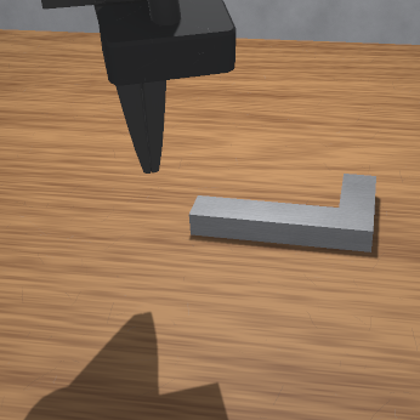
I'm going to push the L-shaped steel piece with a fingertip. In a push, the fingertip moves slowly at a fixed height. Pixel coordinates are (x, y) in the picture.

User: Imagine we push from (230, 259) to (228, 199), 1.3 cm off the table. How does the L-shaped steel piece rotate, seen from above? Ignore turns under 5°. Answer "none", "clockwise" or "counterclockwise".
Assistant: clockwise

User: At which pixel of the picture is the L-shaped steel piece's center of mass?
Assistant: (303, 216)

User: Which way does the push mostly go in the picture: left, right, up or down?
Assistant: up
